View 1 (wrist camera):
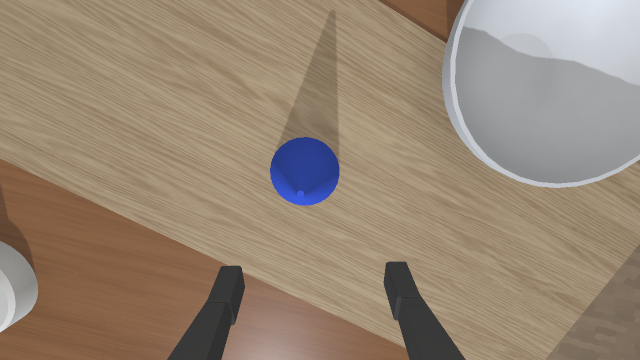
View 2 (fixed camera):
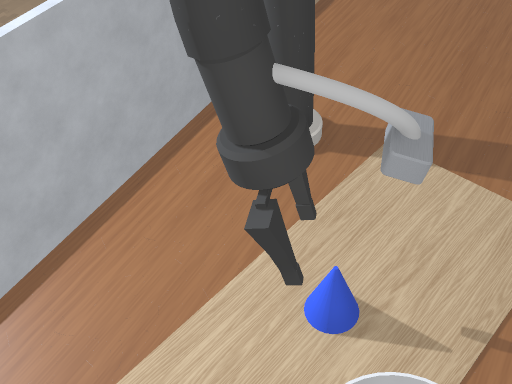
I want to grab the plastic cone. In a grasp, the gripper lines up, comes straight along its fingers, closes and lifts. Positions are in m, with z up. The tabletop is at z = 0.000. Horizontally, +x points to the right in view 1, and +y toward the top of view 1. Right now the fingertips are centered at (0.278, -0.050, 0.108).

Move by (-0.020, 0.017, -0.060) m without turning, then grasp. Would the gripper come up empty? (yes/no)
yes

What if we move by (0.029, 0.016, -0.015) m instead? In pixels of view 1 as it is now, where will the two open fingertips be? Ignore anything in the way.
(301, 235) and (431, 232)

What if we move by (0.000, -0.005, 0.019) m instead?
(233, 309) and (394, 305)

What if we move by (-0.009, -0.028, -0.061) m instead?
(254, 266) and (350, 263)

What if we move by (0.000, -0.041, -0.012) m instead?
(252, 329) and (375, 326)

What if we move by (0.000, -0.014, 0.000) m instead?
(245, 301) and (383, 297)

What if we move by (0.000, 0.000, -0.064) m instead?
(265, 229) and (362, 226)

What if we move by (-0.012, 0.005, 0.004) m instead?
(216, 272) and (363, 269)

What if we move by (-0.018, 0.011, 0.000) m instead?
(205, 257) and (349, 253)
